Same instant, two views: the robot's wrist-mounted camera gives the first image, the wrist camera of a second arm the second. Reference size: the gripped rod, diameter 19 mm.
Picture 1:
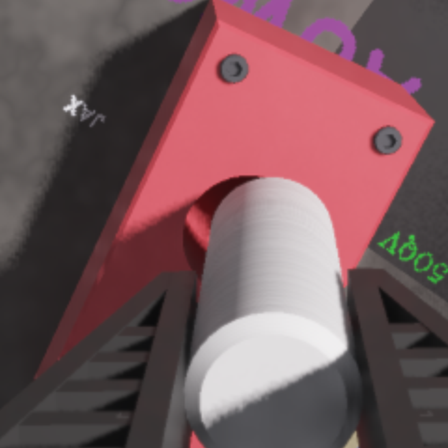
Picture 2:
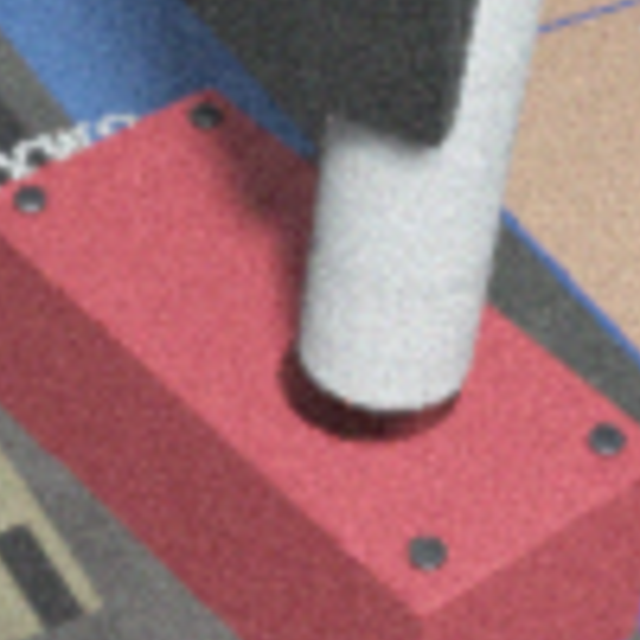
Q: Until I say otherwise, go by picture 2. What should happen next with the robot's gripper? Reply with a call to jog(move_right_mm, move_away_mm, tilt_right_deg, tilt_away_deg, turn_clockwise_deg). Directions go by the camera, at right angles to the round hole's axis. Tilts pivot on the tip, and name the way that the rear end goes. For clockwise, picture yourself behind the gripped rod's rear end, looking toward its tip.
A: jog(-1.3, 4.0, -3, -3, 0)
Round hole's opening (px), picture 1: (247, 238)
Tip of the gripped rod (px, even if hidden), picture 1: (271, 234)
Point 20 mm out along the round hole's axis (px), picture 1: (254, 278)
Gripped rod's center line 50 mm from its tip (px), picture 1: (272, 341)
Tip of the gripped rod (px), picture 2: (382, 360)
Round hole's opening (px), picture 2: (369, 377)
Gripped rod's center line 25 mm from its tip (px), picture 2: (412, 178)
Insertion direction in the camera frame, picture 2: [-0.07, 0.68, 0.73]
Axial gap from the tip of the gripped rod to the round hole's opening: 7 mm
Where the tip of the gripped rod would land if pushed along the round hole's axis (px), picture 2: (378, 403)
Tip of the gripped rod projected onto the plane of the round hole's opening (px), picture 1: (268, 222)

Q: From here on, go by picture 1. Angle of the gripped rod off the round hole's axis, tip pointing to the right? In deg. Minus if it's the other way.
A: 3

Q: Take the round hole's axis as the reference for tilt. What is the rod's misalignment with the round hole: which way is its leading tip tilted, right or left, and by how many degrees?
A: Right, 3 degrees
